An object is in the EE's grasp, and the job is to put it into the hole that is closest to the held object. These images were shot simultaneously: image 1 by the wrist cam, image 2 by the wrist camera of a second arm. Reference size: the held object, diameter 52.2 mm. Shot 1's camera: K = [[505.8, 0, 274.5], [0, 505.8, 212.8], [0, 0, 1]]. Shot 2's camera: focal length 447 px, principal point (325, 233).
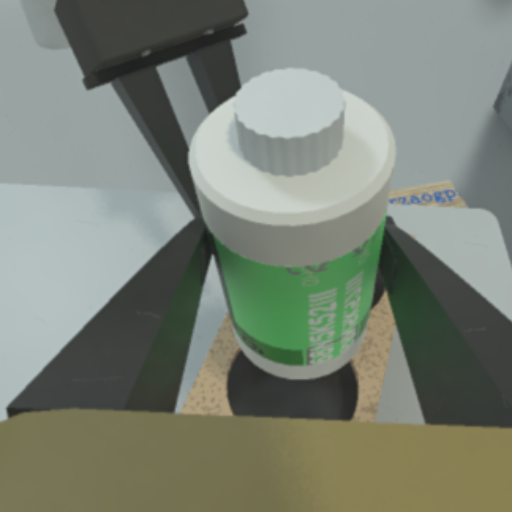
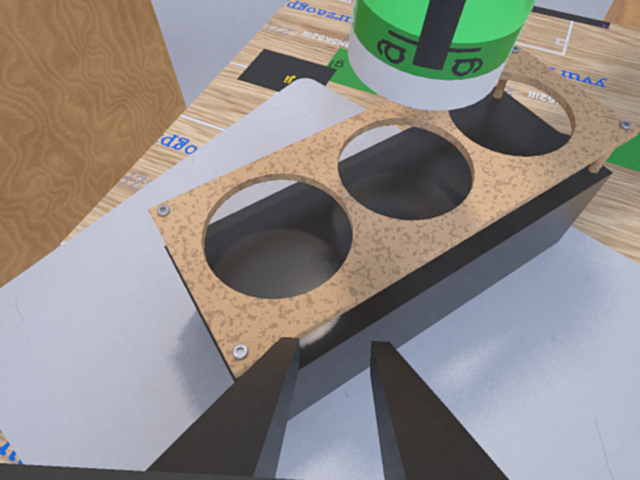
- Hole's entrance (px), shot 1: (292, 382)
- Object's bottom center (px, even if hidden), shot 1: (299, 315)
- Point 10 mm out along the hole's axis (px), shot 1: (293, 373)
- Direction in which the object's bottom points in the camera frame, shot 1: [0.06, 0.64, 0.76]
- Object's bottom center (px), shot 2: (421, 61)
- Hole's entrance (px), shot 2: (405, 165)
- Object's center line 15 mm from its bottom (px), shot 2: (433, 21)
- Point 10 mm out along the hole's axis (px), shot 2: (408, 149)
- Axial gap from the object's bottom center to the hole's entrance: 55.6 mm
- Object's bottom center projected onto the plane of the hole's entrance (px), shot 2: (400, 169)
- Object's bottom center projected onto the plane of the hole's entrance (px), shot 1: (293, 374)

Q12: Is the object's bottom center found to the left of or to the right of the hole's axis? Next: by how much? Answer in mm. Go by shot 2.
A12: 1.9 mm left

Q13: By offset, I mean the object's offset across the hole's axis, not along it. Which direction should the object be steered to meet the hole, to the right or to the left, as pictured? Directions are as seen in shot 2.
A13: It should be steered to the right.

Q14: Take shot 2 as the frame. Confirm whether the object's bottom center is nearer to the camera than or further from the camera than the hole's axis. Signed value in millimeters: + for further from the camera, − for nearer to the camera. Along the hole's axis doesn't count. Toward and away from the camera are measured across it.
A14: -3.1

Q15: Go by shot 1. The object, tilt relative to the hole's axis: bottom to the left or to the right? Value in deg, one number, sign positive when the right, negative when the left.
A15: 4

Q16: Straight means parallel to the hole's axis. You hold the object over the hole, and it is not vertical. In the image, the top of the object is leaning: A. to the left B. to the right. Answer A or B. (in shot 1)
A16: A
